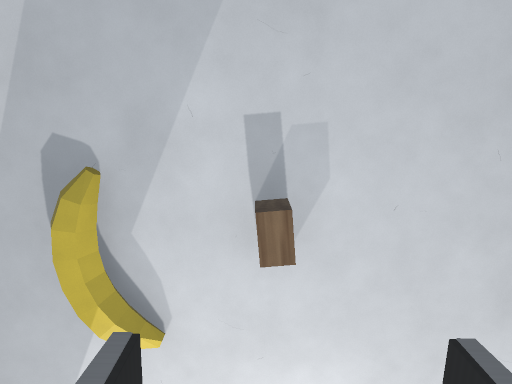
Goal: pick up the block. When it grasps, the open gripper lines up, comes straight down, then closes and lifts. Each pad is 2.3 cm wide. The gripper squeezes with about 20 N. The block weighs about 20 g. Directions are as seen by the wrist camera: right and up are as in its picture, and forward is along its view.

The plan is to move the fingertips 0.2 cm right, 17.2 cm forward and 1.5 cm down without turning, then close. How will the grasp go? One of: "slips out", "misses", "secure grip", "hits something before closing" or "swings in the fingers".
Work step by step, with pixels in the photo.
Open fingertips: (216, 276) and (327, 278)
Their height above the table: 0.7 cm
Way in: clear.
Between the pads: nothing. They close 0.9 cm to the side of it.
Answer: misses

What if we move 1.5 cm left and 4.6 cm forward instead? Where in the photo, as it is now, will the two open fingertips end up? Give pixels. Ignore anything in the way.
(141, 313) and (348, 317)
